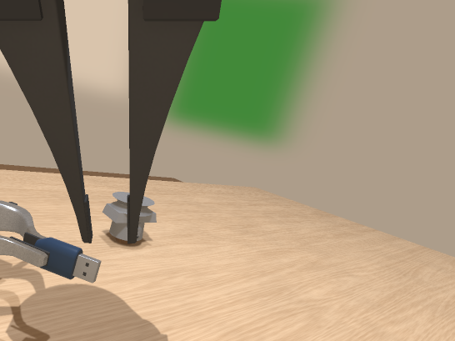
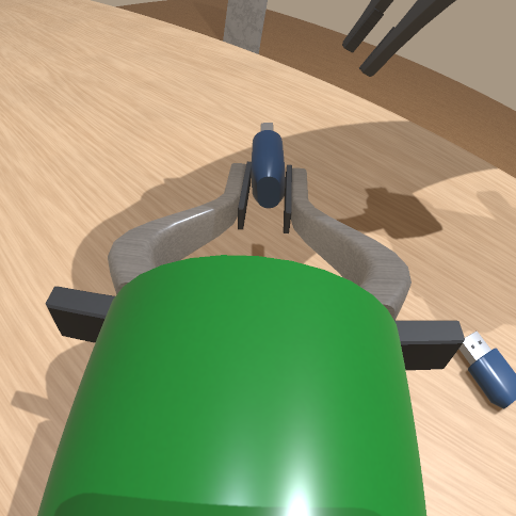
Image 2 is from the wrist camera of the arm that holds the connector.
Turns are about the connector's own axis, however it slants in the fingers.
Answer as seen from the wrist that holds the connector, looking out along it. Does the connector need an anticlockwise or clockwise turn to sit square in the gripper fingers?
clockwise
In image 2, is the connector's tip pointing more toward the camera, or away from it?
away
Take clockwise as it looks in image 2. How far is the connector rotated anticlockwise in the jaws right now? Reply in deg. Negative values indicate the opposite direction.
5
